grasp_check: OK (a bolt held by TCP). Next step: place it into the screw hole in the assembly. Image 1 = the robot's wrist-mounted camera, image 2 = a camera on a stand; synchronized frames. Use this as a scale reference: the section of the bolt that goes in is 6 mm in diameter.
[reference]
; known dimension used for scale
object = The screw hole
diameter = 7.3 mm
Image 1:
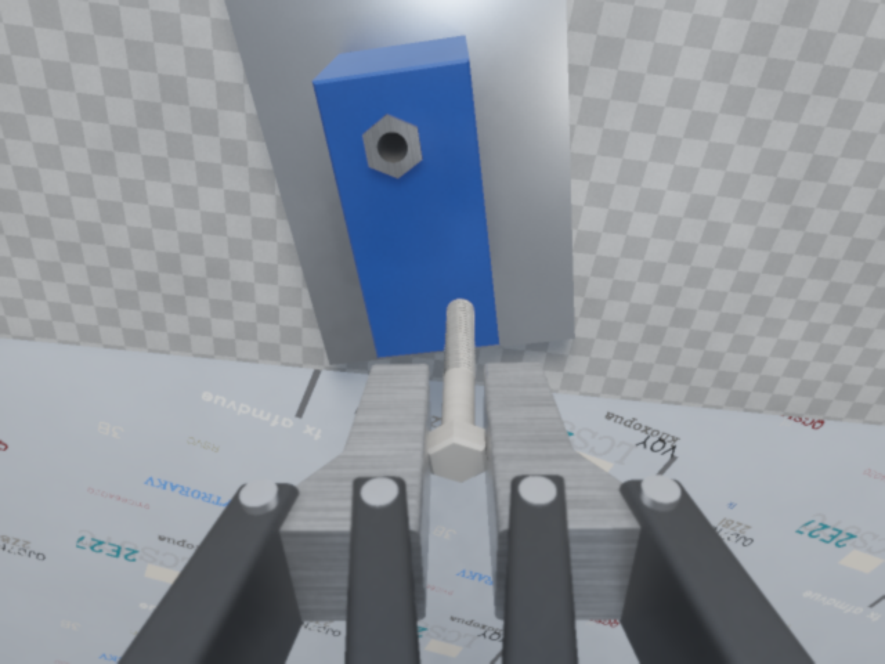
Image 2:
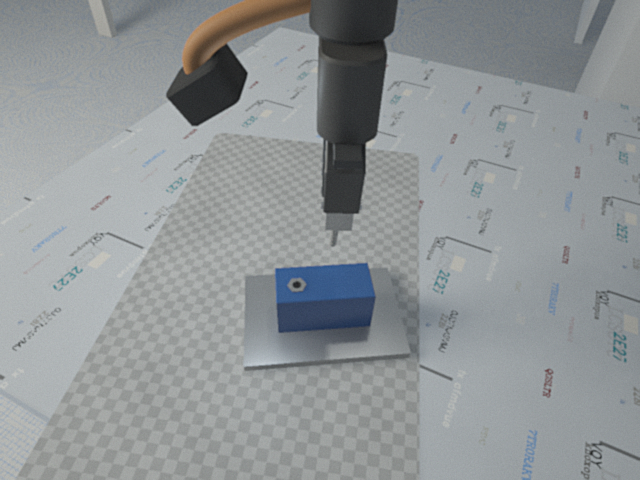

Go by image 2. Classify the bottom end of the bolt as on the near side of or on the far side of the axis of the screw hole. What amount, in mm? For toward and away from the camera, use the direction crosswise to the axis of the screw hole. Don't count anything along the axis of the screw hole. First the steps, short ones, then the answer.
Image 2: tip at (332, 244), screw hole at (296, 284)
Image 1: tip at (460, 310), screw hole at (392, 147)
Let g be the gap along the axis, d the offset away from image 2's camera, and s the offset to the right in image 2
s ≈ 26.5 mm
In image 2 it looks 29.9 mm out along the axis: 0.63 g + 0.78 d - 0.05 s = 29.9
In image 1 it looks 23.2 mm across the axis (right is positive): 0.94 d + 0.33 s = 23.2
Solving: g = 30.5 mm, d = 15.4 mm
=> 15.4 mm to the far side

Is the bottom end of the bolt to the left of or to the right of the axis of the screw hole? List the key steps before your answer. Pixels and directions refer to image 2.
Tip at (332, 244), screw hole at (296, 284)
Gap along the axis ≈ 30.7 mm
Pushed straight in, it lands at (330, 270)
Its miss has a component of 33.5 px right
Scale that way ≈ 1.26 px/mm
Offset = 33.5 / 1.26 = 26.6 mm
=> Right

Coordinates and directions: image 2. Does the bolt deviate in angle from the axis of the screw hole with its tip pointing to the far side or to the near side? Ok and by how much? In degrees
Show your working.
Tip at (332, 244)
10 mm back along its center line: (333, 235)
If it were straight, that would be at (333, 234)
The difference has a component of 0.2 px to the near side
At about 0.95 px/mm, that's 0.2 / 0.95 = 0.2 mm
Its back end leans asin(0.2 / 10) = 1° that way, so its tip points to the far side
=> 1° to the far side
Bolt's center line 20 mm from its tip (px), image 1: (459, 369)
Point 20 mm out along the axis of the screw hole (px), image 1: (384, 174)
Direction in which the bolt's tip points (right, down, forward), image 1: [0.03, -0.59, 0.81]
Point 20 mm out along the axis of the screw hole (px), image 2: (296, 267)
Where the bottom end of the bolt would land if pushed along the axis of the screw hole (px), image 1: (458, 249)
